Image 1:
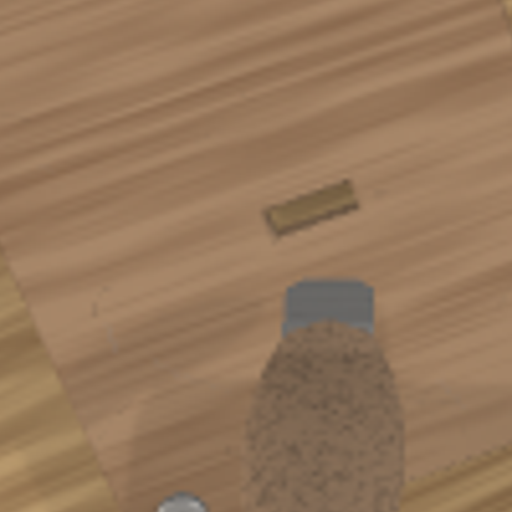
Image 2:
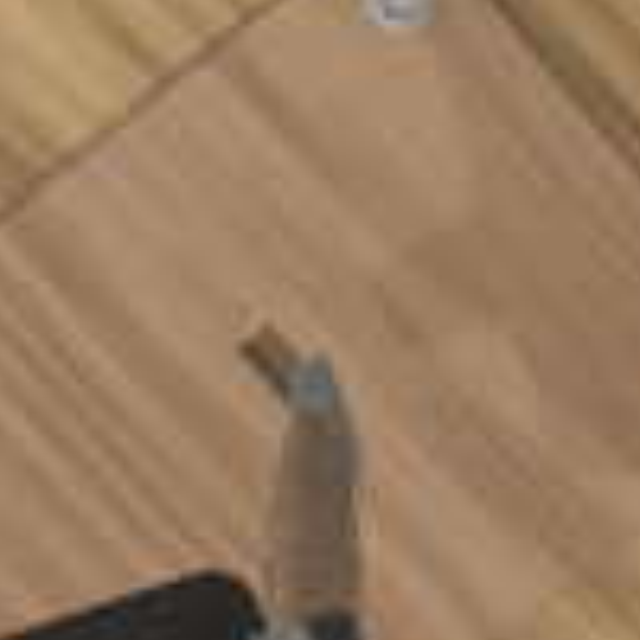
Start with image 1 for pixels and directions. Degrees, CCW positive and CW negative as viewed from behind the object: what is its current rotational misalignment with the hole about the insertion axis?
-20°
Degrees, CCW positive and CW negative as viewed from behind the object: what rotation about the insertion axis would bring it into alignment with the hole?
20°
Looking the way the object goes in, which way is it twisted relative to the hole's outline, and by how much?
Clockwise, 20°
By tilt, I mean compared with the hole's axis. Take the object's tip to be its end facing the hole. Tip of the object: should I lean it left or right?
Left.
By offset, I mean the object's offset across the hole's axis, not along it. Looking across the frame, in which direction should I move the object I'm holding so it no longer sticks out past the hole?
To the left.
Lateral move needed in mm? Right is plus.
-1.3 mm
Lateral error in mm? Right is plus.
1.3 mm
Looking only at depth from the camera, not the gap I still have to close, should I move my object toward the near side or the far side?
Toward the near side.
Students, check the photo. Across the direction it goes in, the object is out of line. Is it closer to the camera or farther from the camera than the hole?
Farther
